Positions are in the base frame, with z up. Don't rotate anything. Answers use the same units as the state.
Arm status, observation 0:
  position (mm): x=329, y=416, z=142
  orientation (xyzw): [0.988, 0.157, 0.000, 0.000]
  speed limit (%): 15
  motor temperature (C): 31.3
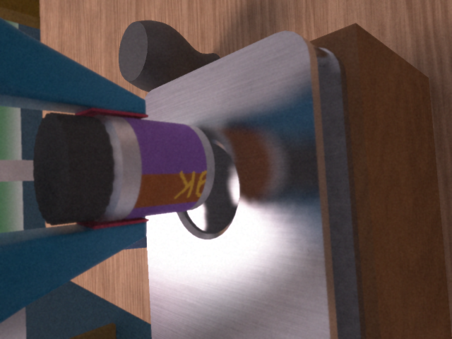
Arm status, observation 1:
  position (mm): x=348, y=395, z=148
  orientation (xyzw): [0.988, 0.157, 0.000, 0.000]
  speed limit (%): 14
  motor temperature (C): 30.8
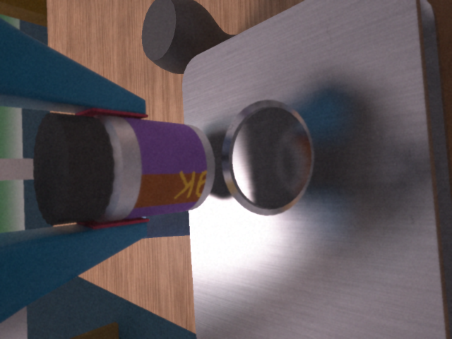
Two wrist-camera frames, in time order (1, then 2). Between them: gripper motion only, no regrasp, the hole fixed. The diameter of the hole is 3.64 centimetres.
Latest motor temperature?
30.8 C
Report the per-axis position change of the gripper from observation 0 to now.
x=19, y=-21, z=6
